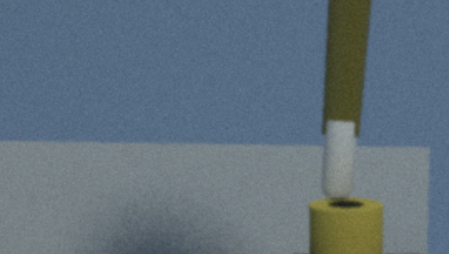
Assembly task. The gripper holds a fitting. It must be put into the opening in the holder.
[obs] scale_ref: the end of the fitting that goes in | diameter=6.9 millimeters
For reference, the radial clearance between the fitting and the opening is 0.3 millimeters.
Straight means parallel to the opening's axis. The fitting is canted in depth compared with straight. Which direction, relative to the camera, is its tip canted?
Toward the camera
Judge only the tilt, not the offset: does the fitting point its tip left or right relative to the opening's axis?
left
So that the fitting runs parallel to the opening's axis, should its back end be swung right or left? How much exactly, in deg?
left, 4 deg
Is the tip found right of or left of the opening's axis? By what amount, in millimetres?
left, 2 mm
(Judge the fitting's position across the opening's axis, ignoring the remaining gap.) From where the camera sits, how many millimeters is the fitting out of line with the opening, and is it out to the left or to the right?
2 mm, to the left
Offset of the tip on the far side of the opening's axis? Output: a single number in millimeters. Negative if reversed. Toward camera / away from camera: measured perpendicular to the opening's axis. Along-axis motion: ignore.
7
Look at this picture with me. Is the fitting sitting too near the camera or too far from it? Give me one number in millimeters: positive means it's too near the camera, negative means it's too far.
-7 mm
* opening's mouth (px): (346, 204)
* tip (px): (336, 196)
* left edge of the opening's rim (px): (327, 204)
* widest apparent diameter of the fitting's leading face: 24 px
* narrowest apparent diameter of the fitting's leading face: 3 px
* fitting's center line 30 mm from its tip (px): (346, 51)
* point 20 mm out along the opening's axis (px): (345, 104)
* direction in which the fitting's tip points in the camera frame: [-0.07, 0.98, 0.16]
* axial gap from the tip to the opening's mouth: 0 mm
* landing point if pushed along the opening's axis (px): (336, 198)
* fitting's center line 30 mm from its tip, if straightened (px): (335, 50)
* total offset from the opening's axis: 7 mm
